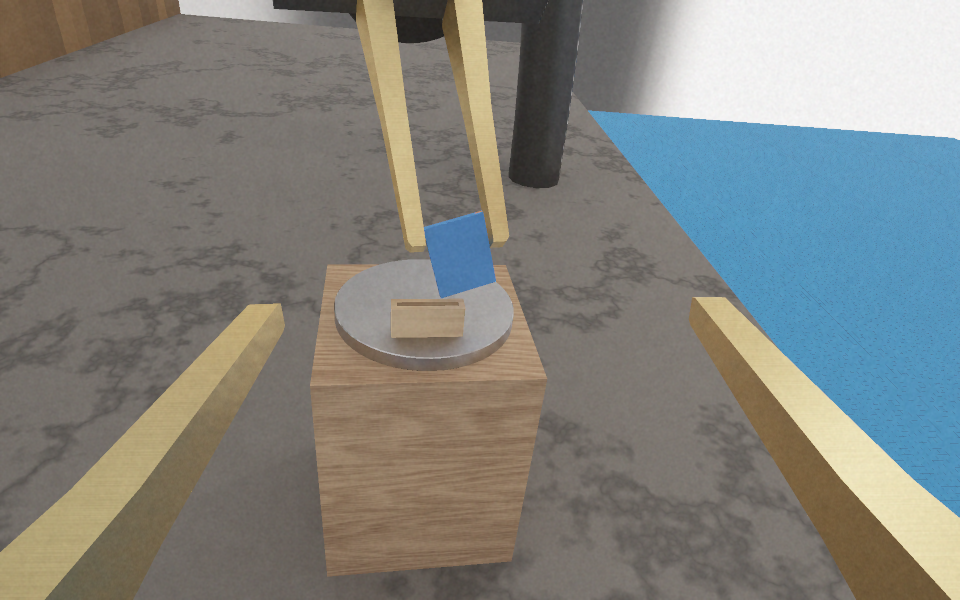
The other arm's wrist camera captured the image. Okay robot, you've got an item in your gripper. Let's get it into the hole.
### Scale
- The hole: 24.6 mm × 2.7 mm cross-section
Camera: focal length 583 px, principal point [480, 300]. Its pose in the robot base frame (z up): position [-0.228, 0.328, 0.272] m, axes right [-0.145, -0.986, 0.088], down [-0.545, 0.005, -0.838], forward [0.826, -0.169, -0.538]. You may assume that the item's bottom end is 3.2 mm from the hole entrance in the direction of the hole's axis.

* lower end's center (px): [468, 289]
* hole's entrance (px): [428, 303]
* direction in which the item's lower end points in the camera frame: [0.17, 0.82, 0.55]
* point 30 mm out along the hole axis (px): [431, 236]
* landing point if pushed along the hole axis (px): [467, 295]
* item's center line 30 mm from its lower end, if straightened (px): [474, 222]
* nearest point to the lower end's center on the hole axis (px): [428, 297]

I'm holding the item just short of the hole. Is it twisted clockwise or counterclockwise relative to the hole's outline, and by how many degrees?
Counterclockwise, 8.0 degrees.

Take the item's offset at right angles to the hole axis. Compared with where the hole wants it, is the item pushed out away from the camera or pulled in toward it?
Pushed out

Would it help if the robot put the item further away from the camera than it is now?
No

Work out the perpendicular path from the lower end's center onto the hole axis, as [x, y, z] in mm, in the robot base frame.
[-6.1, 16.8, 0.0]

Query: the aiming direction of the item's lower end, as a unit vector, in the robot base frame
[-0.02, -0.26, -0.97]

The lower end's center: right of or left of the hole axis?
right

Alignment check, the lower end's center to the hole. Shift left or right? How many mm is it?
left, 15.8 mm

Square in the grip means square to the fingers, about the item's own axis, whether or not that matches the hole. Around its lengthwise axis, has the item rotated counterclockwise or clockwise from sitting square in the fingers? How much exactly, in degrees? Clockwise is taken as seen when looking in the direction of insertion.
clockwise, 0.4 degrees

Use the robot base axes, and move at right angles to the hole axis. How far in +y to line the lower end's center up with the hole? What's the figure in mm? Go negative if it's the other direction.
+16.8
